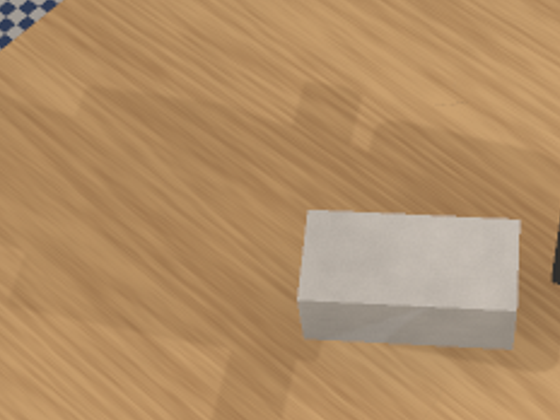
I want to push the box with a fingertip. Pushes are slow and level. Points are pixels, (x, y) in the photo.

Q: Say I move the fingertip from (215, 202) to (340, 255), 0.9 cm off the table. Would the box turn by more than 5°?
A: No.
